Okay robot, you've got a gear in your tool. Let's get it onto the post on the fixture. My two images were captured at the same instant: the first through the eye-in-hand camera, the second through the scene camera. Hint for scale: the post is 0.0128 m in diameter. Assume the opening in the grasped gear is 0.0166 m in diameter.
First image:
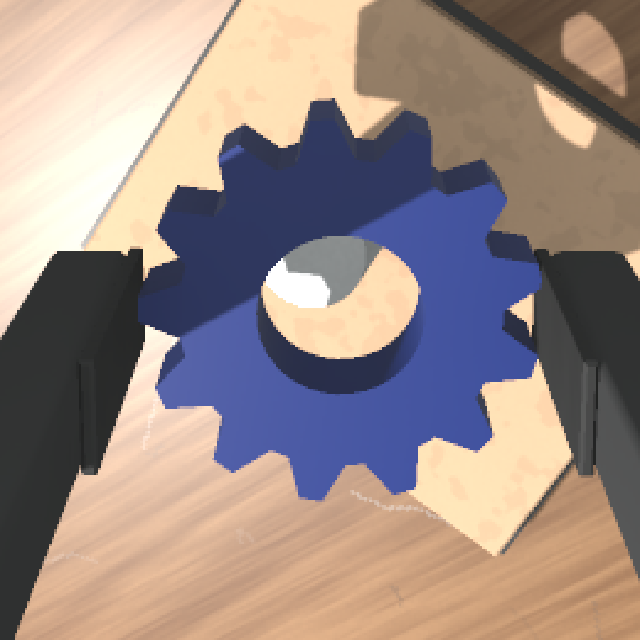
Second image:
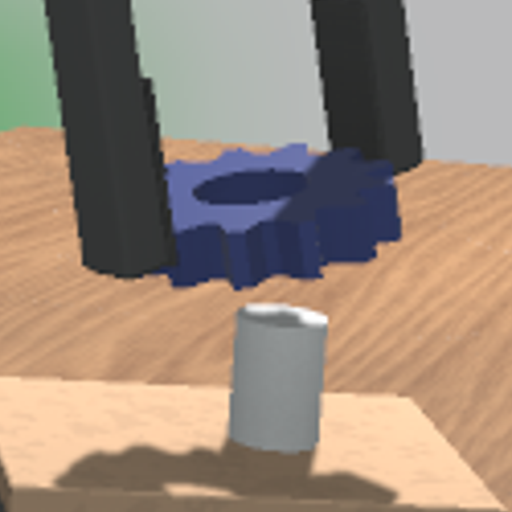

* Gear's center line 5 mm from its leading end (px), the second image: (254, 208)
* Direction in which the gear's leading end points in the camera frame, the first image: [0.00, -0.19, 0.98]
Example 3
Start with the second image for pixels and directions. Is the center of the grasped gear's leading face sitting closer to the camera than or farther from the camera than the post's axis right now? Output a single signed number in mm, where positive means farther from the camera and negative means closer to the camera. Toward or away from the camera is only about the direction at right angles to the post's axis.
-4
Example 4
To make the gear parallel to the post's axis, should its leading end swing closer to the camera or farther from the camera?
Closer
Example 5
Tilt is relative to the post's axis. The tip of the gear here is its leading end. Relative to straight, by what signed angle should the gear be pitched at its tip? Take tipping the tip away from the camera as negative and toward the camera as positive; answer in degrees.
+5°
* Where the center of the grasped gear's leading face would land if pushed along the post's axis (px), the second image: (253, 320)
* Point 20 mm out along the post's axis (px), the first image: (264, 308)
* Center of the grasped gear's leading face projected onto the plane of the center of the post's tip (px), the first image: (361, 255)
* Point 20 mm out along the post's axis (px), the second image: (292, 178)
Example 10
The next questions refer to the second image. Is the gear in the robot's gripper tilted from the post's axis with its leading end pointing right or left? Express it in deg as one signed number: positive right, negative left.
+11
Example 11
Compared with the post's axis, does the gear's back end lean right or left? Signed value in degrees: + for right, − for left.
-11
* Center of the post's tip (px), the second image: (282, 316)
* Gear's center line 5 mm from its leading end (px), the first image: (340, 303)
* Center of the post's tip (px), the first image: (310, 253)
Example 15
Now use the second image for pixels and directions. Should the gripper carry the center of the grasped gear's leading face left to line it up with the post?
No
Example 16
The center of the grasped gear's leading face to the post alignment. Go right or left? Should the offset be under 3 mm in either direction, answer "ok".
Right
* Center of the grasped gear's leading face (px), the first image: (340, 284)
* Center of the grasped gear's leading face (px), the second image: (258, 242)
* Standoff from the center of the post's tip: 11 mm
